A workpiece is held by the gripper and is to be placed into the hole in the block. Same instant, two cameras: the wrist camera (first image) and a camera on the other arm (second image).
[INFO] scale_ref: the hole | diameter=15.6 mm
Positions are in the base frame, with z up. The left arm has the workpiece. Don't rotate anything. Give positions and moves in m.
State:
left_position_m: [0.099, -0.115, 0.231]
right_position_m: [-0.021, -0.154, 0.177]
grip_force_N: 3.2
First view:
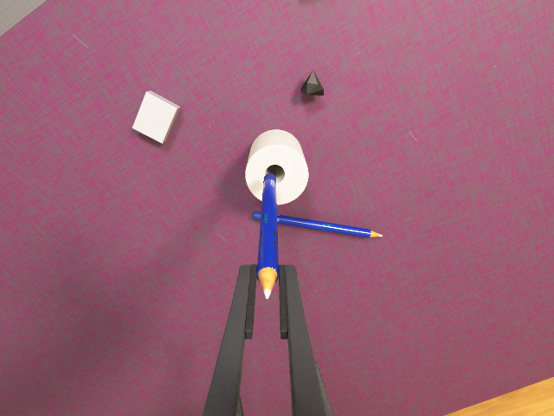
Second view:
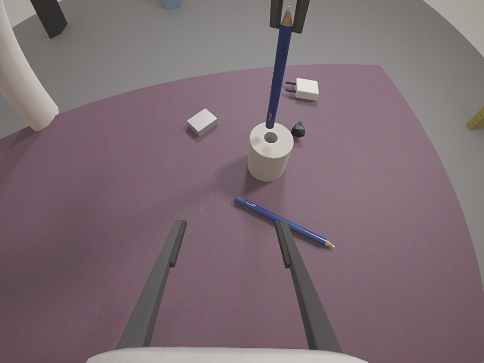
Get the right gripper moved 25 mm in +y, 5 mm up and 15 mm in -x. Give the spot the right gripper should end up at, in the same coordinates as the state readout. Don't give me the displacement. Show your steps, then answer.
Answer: Now at [-0.021, -0.154, 0.177]
Move by [-0.015, 0.025, 0.005]
x: -0.021 - 0.015 = -0.036
y: -0.154 + 0.025 = -0.129
z: 0.177 + 0.005 = 0.182
Answer: [-0.036, -0.129, 0.182]
